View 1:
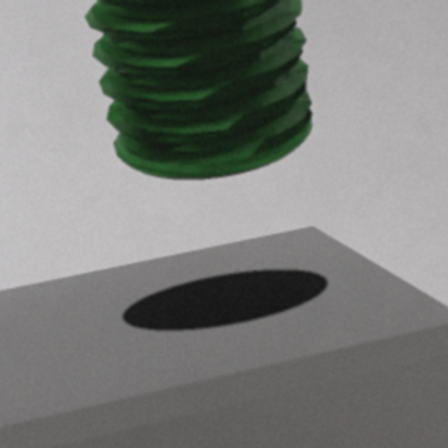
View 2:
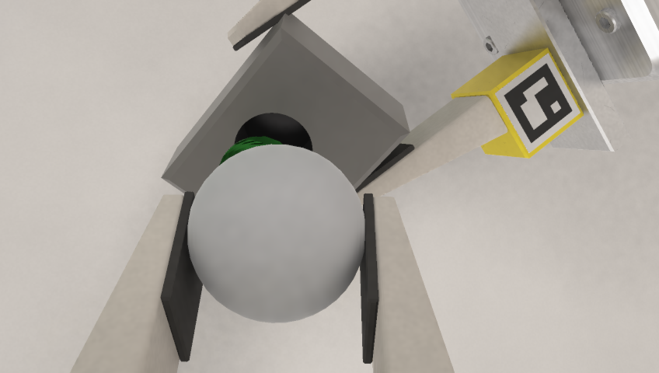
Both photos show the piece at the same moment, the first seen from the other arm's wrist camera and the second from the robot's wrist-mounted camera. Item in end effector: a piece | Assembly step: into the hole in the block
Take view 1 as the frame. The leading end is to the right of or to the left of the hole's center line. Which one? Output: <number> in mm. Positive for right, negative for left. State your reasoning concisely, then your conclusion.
Leading end at x=215, y=139, hole at x=225, y=297
Gap along the axis ≈ 10.8 mm
Pushed straight in, it lands at x=241, y=290
Its miss has a component of 17.4 px right
Scale that way ≈ 14.29 px/mm
Offset = 17.4 / 14.29 = 1.2 mm
Answer: +1.2
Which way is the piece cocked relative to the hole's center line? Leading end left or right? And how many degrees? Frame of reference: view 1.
Left, 1°
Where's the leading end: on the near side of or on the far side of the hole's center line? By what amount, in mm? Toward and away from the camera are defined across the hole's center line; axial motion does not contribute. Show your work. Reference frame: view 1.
View 1: leading end at x=215, y=139, hole at x=225, y=297
View 2: leading end at x=257, y=174, hole at x=273, y=149
Let g be the gap along the axis, d the offset away from view 1's camera, and s the offset to the right in view 1
s ≈ 1.2 mm
In view 1 it looks 10.7 mm out along the axis: 0.97 g + 0.25 d = 10.7
In view 2 it looks 4.7 mm out along the axis: 0.41 g + 0.73 d - 0.54 s = 4.7
Solving: g = 10.7 mm, d = 1.3 mm
Answer: Far side, 1.3 mm
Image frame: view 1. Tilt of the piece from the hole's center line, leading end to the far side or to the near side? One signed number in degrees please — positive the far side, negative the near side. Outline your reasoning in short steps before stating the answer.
If it were straight, the piece would be seen about 83° from end-on
It's seen about 67° from end-on
Its rear end leans 83 - 67 = 16° to the near side, so its leading end points to the far side
Answer: +16
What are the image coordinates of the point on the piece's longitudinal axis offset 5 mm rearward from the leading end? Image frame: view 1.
x=204, y=68
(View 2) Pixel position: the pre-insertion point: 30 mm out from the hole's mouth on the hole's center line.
x=255, y=234
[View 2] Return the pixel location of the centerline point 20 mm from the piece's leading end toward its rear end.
x=270, y=211
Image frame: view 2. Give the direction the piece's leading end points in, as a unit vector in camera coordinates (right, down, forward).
[-0.19, -0.27, 0.94]
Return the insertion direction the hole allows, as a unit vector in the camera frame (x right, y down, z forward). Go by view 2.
[0.01, -0.46, 0.89]
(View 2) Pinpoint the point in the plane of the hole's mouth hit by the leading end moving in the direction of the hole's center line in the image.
x=263, y=149
